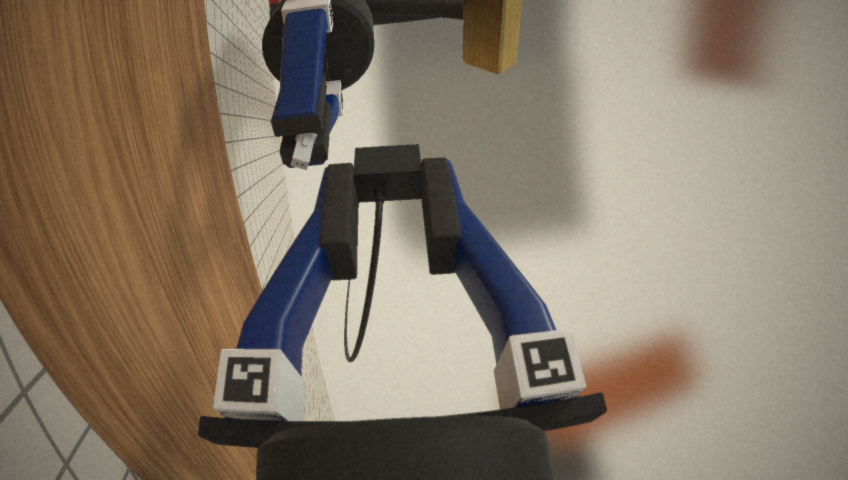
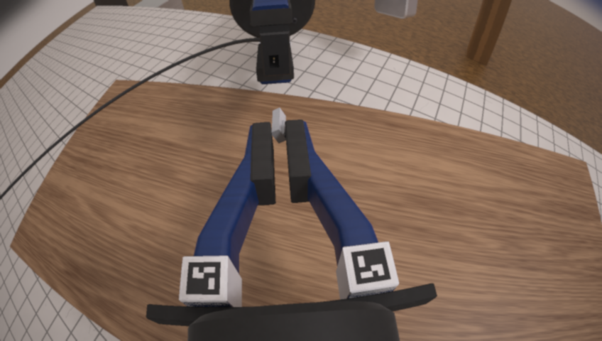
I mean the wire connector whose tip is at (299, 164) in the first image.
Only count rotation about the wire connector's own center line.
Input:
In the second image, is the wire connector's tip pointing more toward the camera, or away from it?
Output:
Away

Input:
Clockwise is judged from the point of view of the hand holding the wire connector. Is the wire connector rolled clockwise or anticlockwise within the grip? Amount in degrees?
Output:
Anticlockwise, 25.9°

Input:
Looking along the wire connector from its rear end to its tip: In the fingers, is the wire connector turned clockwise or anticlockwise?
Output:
Anticlockwise

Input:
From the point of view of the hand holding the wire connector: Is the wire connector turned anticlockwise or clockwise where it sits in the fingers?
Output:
Anticlockwise
